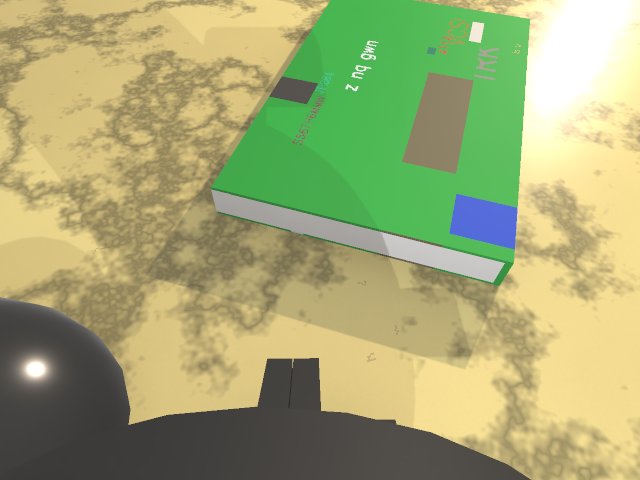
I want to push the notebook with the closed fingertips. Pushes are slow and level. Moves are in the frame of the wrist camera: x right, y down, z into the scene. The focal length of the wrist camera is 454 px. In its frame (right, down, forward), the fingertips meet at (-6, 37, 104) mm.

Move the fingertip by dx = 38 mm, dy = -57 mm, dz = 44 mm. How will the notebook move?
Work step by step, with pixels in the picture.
The push goes from (293, 399) to (417, 176).
In the picture, it goes mostly up.
The center of mass is at (398, 100). Projected to the push's height, it's at (399, 96).
The push's line passes right of the center of mass.
Pushing up, right of the center of mass, turns it counterclockwise.
Answer: It slides, and turns counterclockwise by about 10° (seen from above).
